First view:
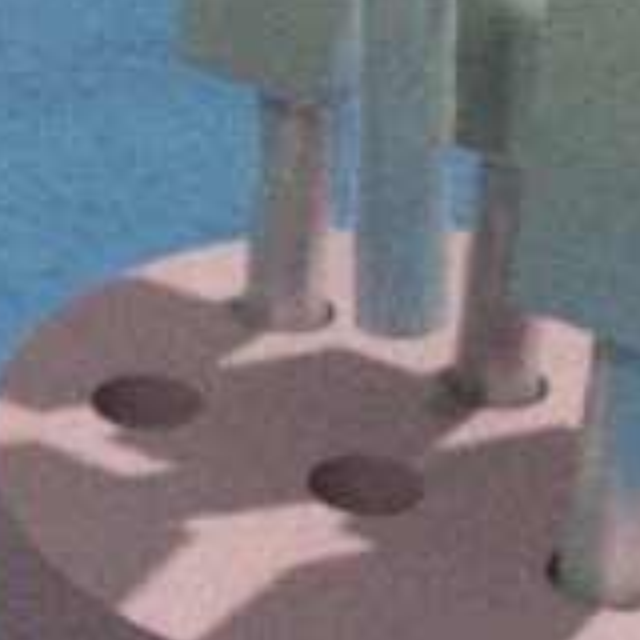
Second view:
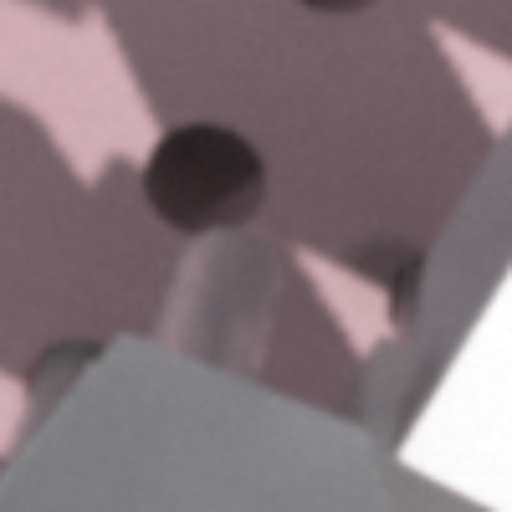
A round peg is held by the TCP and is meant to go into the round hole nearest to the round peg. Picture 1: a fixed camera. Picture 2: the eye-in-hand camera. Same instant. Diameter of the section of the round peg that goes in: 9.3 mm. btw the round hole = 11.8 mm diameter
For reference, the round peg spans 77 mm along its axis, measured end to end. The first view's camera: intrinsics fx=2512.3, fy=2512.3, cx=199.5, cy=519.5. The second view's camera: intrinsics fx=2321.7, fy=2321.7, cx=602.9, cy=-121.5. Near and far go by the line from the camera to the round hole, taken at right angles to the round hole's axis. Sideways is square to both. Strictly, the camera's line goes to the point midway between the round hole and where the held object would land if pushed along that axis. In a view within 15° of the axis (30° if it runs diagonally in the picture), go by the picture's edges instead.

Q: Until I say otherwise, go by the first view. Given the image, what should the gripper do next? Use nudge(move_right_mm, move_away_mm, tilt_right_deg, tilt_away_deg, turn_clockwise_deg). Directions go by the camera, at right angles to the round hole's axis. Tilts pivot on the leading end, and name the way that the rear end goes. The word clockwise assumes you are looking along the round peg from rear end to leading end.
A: nudge(-1.8, -4.9, 5, -2, 0)
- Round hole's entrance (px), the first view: [366, 484]
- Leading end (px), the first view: [401, 319]
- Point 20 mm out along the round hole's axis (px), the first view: [383, 303]
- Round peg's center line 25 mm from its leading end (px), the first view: [403, 71]
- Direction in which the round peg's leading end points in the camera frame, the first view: [0.03, 0.87, 0.50]
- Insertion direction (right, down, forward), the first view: [-0.05, 0.85, 0.53]
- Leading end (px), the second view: [229, 276]
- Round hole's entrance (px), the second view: [205, 180]
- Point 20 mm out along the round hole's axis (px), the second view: [166, 276]
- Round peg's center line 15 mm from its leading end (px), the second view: [207, 345]
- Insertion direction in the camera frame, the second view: [0.00, -0.29, 0.96]
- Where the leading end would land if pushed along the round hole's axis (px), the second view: [256, 199]
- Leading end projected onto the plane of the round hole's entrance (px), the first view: [386, 461]

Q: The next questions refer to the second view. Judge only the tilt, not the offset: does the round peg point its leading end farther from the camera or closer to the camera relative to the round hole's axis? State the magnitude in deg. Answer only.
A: Farther, 5°

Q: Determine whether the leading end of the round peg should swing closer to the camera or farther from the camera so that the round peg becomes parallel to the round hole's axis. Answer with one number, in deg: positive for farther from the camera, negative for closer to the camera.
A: -5
